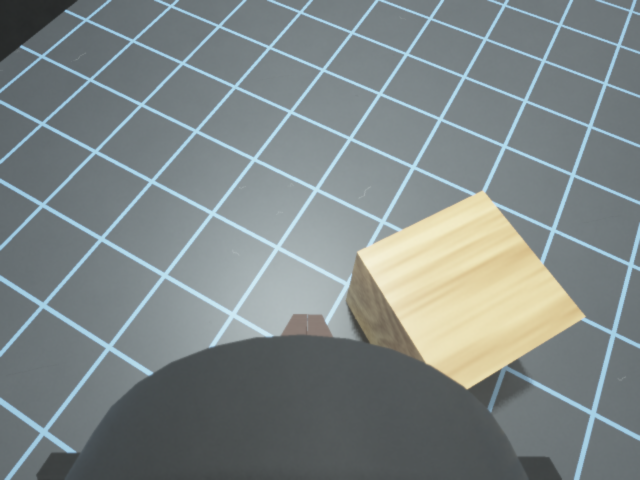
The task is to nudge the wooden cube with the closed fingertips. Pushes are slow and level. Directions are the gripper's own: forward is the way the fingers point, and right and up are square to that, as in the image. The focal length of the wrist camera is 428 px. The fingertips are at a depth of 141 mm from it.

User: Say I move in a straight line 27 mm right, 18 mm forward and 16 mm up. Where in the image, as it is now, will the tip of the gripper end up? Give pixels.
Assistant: [385, 265]

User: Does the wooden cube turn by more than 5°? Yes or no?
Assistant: Yes

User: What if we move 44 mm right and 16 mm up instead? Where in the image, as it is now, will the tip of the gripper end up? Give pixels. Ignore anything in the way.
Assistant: [447, 290]

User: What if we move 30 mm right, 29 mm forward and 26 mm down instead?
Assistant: [380, 345]
